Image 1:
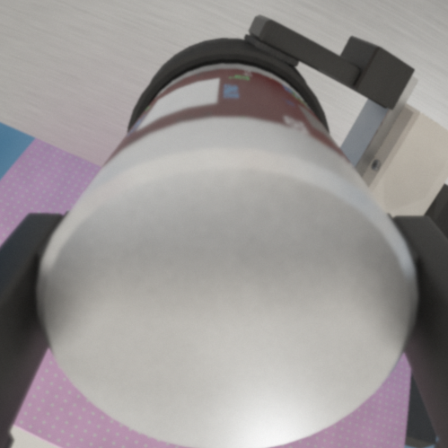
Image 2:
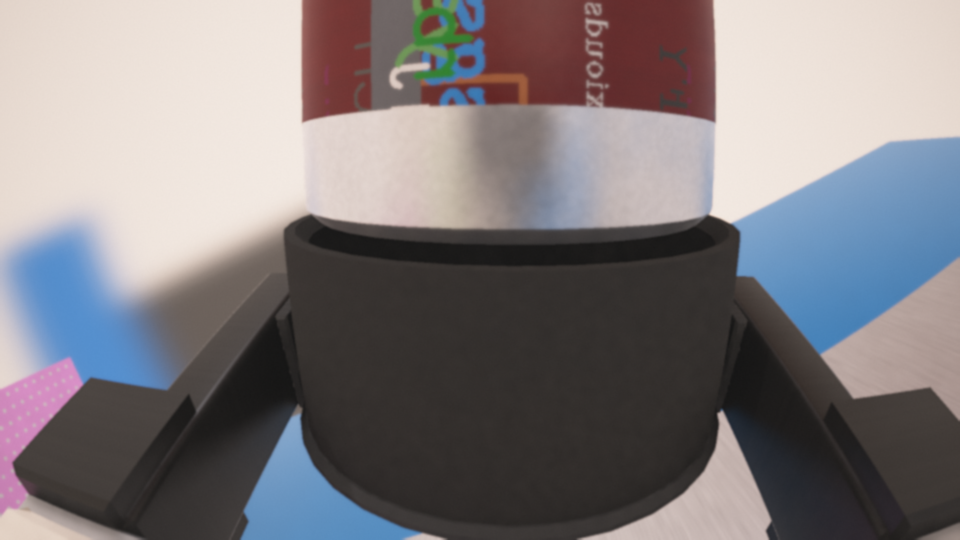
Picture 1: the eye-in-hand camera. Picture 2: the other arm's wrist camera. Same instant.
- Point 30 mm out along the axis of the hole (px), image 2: [511, 33]
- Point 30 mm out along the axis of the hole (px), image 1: [228, 185]
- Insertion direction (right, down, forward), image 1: [0.06, -0.43, 0.90]
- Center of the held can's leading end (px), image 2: [509, 207]
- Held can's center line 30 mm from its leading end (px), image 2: [508, 25]
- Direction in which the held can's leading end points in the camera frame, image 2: [0.01, 0.97, 0.25]
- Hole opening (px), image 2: [512, 214]
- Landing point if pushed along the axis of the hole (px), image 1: [228, 154]
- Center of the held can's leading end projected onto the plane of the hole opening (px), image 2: [509, 214]
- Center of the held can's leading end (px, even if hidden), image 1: [228, 155]
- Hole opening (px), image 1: [228, 152]
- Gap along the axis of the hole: 1 mm
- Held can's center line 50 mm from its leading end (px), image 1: [228, 219]

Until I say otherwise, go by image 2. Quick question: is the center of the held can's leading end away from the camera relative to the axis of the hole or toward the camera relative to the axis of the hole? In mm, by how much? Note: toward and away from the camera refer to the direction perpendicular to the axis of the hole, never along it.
0 mm
